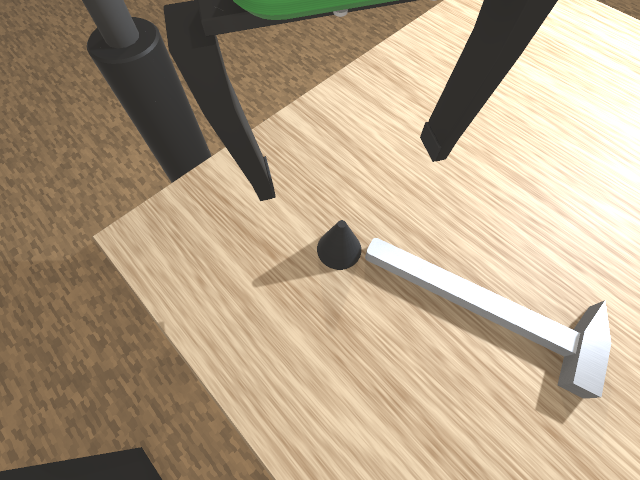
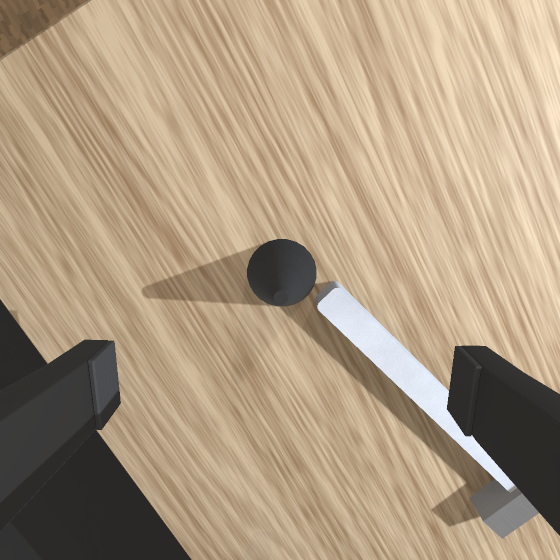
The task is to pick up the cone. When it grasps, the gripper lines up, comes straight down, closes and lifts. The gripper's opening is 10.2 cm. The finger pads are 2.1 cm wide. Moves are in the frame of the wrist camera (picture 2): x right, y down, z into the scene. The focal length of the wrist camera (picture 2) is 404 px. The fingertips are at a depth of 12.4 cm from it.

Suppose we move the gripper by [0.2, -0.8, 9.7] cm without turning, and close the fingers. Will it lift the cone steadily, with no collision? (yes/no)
no
